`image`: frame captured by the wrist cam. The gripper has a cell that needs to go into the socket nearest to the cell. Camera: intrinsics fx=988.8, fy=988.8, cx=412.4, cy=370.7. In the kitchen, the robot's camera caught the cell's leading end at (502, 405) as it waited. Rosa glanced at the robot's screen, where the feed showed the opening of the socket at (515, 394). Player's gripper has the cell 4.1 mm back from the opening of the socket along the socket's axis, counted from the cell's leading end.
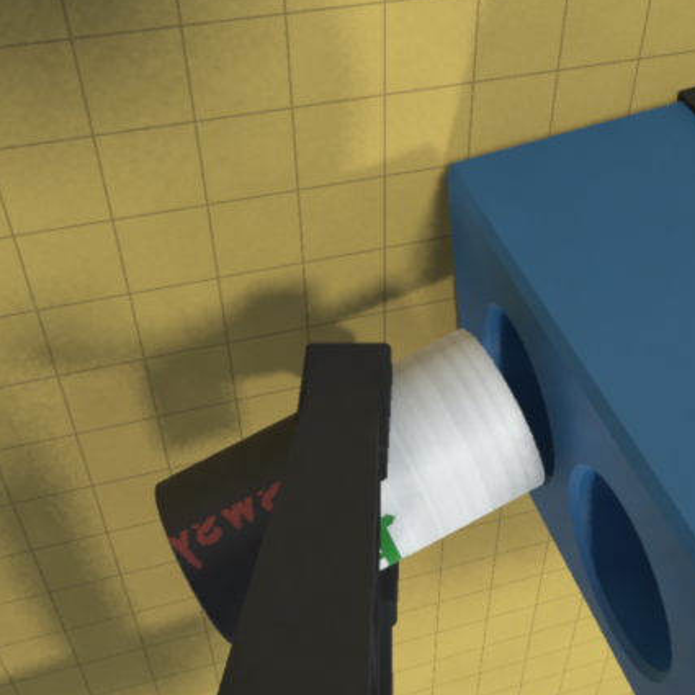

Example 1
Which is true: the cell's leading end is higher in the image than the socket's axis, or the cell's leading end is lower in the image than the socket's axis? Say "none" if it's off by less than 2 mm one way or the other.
none
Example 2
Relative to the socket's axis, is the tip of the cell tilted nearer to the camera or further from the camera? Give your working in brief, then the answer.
If it were straight, the cell would be seen about 77° from end-on
It's seen about 80° from end-on
Its back end leans 80 - 77 = 3° further from the camera, so its tip points nearer to the camera
So: nearer
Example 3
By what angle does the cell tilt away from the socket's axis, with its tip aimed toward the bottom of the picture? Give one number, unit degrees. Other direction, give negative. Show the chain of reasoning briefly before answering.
Tip at (502, 405)
50 mm back along its center line: (196, 564)
If it were straight, that would be at (171, 509)
The difference has a component of 61.4 px toward the bottom of the picture
At about 7.07 px/mm, that's 61.4 / 7.07 = 8.7 mm
Its back end leans asin(8.7 / 50) = 10° that way, so its tip points toward the top of the picture
So: -10
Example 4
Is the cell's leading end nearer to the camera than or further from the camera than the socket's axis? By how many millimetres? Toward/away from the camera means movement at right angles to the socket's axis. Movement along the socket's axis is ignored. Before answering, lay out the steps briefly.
Tip at (502, 405), socket at (515, 394)
Gap along the axis ≈ 4.1 mm
Pushed straight in, it lands at (527, 397)
Its miss has a component of 10.5 px nearer to the camera
Scale that way ≈ 1.64 px/mm
Offset = 10.5 / 1.64 = 6.4 mm
So: nearer, 6.4 mm
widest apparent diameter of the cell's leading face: 175 px
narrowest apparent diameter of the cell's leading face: 30 px
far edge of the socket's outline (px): (496, 400)
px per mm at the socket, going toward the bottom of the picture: 6.4
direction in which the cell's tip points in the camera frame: [0.89, -0.45, 0.10]
